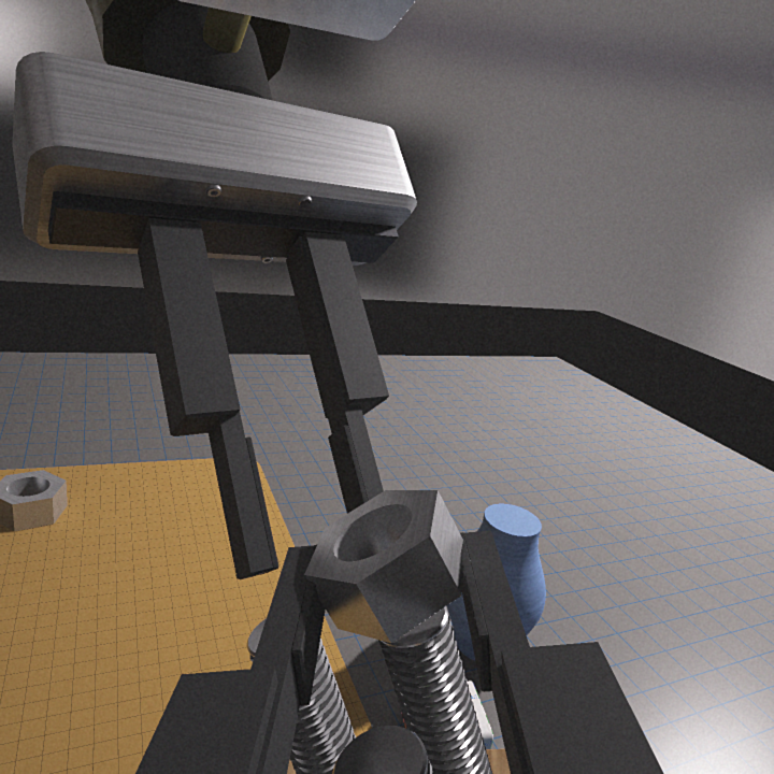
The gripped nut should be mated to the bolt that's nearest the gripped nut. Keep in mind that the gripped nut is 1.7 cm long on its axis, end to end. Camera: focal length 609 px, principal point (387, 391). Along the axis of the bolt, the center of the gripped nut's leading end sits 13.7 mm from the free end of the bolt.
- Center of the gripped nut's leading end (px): (403, 586)
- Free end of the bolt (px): (410, 618)
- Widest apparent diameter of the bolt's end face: 70 px
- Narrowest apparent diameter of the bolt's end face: 43 px
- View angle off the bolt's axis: 54°
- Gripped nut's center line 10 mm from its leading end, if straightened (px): (393, 551)
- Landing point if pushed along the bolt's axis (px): (417, 632)
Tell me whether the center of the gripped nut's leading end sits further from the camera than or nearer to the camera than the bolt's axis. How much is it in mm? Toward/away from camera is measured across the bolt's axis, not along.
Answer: 6.3 mm nearer
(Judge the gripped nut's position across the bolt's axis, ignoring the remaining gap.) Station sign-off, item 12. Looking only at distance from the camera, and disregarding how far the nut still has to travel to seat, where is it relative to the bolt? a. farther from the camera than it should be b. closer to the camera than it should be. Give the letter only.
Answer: b
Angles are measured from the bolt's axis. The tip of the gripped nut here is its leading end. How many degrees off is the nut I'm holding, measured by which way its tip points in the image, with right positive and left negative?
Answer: 11°
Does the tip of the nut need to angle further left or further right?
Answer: Further left
